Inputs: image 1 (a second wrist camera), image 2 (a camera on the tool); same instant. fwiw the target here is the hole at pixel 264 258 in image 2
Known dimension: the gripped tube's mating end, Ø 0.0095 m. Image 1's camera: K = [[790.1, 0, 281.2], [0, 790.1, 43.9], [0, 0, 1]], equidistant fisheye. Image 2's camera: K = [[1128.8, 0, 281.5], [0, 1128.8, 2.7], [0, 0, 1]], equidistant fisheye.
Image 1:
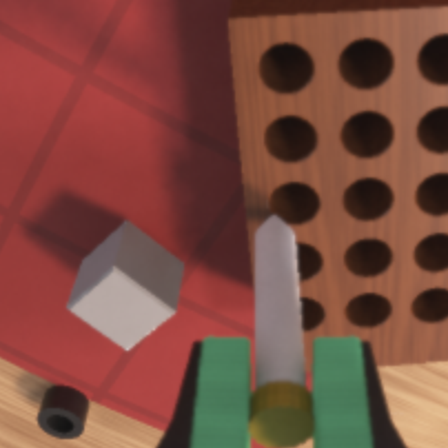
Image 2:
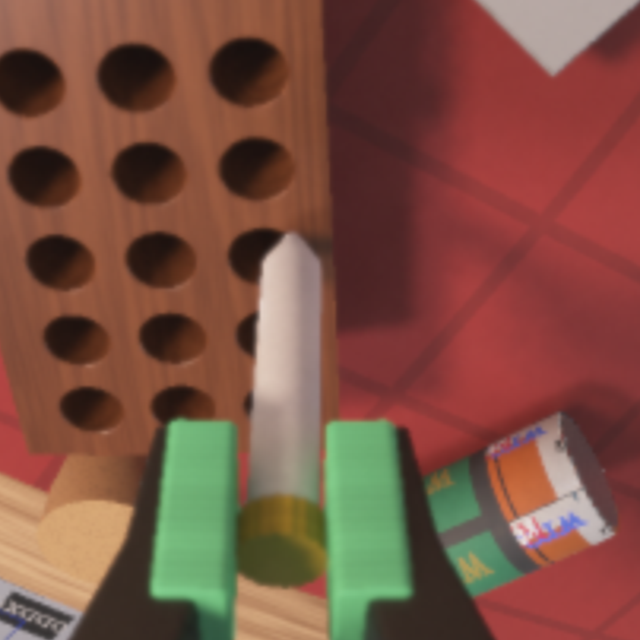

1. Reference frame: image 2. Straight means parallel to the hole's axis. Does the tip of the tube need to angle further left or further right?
Further left
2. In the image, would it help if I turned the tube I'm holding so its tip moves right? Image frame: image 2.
No
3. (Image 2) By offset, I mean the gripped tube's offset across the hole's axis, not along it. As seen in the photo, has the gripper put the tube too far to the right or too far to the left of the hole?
It has put it too far to the right.
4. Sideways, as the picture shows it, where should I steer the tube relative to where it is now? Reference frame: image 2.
Further left
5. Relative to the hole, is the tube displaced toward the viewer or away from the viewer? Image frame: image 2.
Toward the viewer
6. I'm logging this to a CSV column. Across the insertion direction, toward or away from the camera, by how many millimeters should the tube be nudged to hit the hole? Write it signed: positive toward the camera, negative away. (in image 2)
-4.3
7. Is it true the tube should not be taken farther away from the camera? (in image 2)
No
